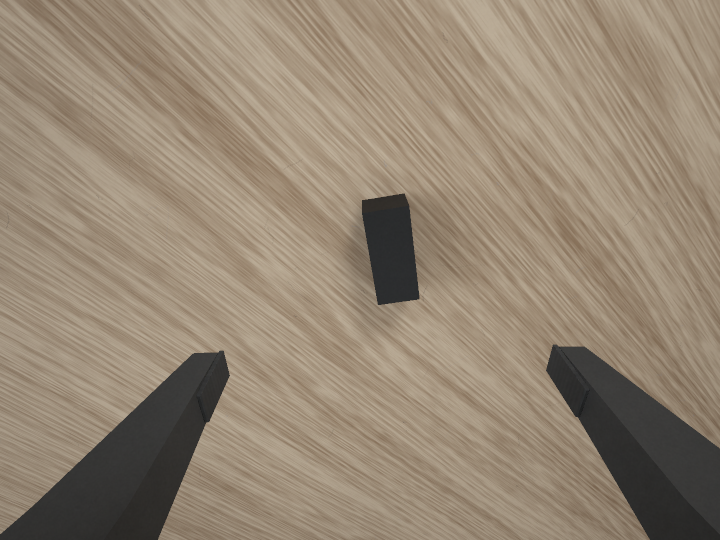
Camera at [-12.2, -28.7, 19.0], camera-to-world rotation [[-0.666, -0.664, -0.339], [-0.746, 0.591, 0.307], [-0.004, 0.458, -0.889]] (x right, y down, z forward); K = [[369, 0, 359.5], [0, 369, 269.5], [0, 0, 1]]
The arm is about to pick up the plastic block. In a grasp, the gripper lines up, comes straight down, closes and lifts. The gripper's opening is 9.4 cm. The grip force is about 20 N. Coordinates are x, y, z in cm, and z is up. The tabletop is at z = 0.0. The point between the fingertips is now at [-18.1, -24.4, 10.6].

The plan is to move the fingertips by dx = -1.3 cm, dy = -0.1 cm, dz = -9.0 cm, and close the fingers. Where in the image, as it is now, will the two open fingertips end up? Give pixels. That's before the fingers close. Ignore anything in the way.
[303, 258] and [484, 255]

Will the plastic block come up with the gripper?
Yes.
